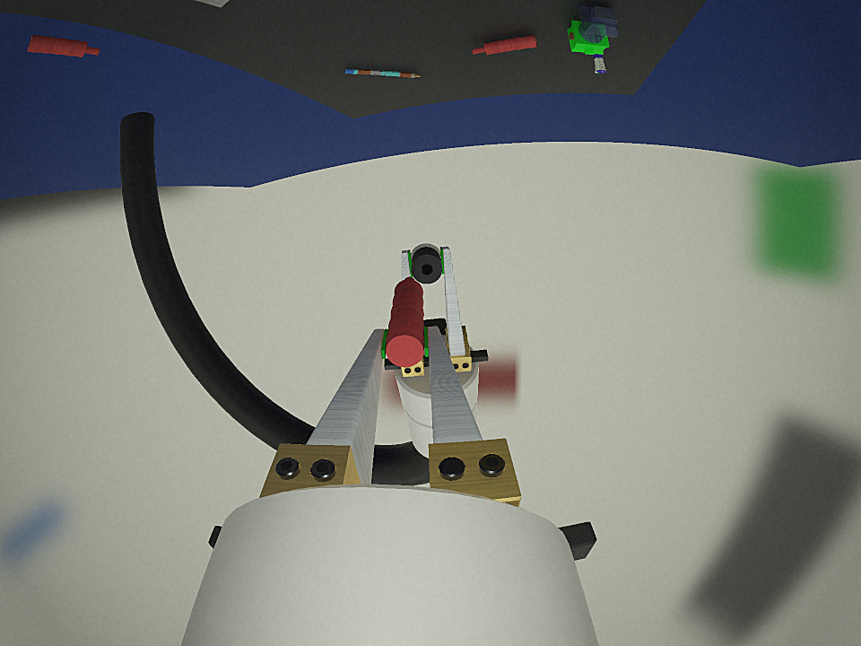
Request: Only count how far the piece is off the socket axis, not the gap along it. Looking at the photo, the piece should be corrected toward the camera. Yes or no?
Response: Yes
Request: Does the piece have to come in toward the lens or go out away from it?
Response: in
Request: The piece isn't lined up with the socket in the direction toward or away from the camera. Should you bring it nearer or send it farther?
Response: Nearer
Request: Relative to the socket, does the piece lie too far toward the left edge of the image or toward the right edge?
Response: It lies too far toward the left edge.
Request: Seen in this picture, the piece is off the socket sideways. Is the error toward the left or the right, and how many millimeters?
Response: Toward the left, 10.6 mm
